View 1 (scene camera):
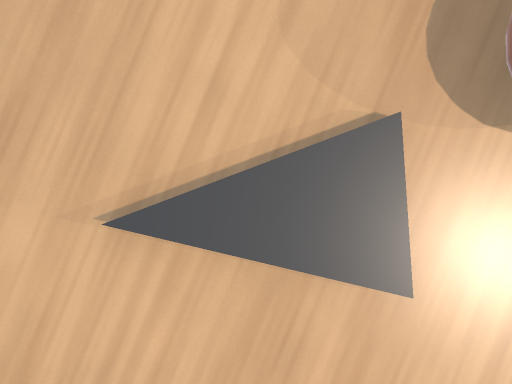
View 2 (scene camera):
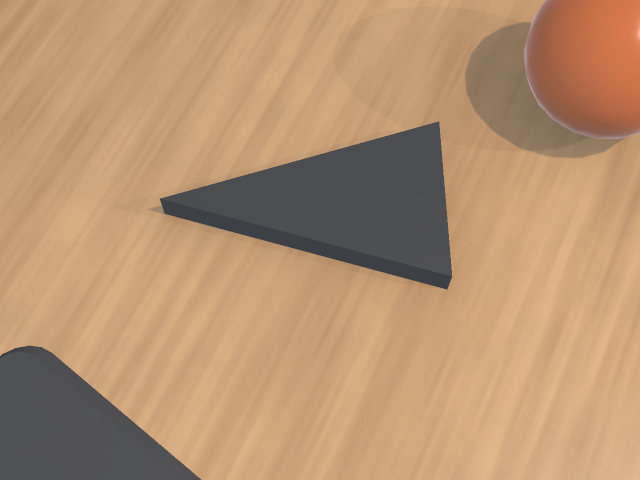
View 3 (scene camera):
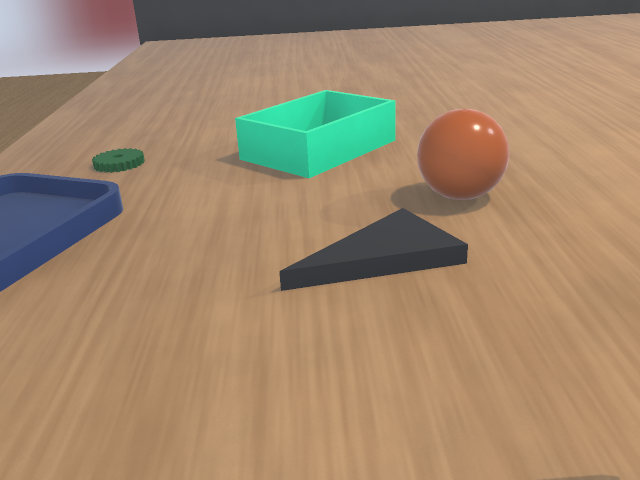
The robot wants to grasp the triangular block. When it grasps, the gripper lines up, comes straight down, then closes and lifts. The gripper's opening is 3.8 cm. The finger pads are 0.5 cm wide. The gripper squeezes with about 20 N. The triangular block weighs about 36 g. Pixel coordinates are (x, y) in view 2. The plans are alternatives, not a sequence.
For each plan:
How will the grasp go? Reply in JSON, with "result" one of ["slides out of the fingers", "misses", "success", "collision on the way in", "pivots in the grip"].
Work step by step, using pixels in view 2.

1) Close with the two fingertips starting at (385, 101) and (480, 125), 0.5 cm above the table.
Way in: clear.
Between the pads: nothing. They close 0.5 cm to the side of it.
Answer: {"result": "misses"}

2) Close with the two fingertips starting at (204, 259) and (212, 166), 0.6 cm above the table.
Way in: clear.
The fingers overlap it by 0.7 cm from their tips.
Width at the pads: 1.0 cm
Once gripped, the pads press on it about 15° from head-on.
Weight: about 36 g
Center of mass: (349, 204), 5.2 cm horizontally from the middle of where it's gripped
The pads can hold that.
Answer: {"result": "success"}

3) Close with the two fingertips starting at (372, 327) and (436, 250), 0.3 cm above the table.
Way in: a finger hits the triangular block at (442, 228).
Answer: {"result": "collision on the way in"}

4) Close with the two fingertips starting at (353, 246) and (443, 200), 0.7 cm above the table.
Way in: a finger hits the triangular block at (344, 248).
Answer: {"result": "collision on the way in"}
